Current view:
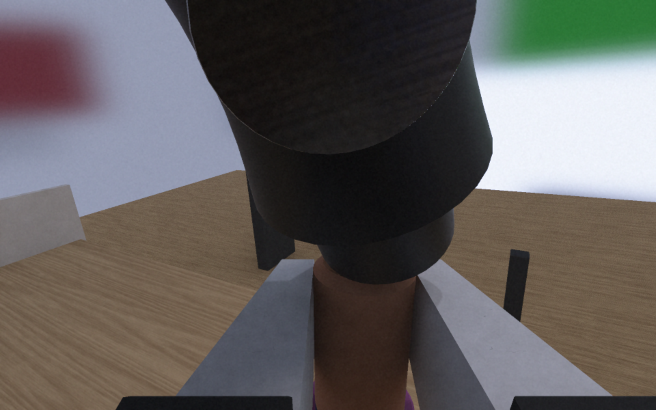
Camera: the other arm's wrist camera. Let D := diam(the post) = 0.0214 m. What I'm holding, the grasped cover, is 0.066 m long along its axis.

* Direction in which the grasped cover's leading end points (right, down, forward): [0.29, 0.69, 0.66]

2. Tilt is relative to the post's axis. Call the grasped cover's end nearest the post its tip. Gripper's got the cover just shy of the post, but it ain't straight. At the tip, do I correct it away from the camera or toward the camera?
Toward
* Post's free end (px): (364, 259)

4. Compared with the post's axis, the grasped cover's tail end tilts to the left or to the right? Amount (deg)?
Left, 13.0°
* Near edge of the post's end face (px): (362, 280)
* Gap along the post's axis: 7.6 mm
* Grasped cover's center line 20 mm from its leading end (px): (360, 145)
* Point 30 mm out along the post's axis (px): (369, 109)
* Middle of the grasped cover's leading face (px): (383, 226)
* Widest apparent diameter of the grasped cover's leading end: 137 px
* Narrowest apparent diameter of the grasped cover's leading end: 102 px
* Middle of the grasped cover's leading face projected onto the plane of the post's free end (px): (381, 261)

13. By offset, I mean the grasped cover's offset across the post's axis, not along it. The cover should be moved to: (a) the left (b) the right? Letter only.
a

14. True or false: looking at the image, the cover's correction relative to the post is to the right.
False
